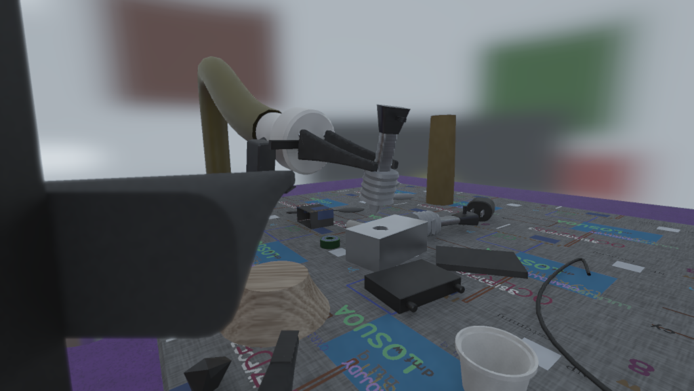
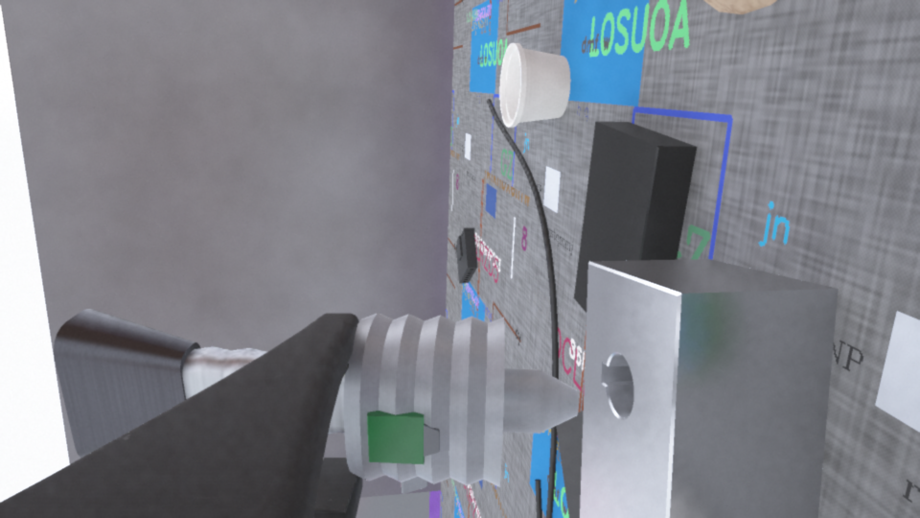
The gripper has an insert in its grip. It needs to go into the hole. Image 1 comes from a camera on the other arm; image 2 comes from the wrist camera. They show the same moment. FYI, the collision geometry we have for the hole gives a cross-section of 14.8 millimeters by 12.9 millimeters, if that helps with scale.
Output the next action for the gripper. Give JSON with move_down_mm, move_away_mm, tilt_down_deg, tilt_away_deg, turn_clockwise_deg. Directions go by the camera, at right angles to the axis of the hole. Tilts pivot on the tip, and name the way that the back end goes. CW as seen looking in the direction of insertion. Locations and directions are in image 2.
{"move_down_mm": -2.7, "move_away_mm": 7.2, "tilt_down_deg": 6, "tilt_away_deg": -12, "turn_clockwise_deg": -12}
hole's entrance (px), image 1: (380, 227)
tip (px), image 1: (373, 213)
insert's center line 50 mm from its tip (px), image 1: (383, 160)
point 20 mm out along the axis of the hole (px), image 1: (380, 206)
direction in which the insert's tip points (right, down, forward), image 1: [-0.14, 0.93, 0.35]
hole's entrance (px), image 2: (618, 385)
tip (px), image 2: (576, 402)
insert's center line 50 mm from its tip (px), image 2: (315, 392)
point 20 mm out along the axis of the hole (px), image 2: (524, 391)
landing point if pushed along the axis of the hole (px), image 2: (636, 398)
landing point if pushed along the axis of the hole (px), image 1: (373, 226)
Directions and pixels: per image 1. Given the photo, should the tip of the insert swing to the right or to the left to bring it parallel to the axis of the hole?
right
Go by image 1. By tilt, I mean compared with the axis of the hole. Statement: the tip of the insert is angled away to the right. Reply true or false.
false
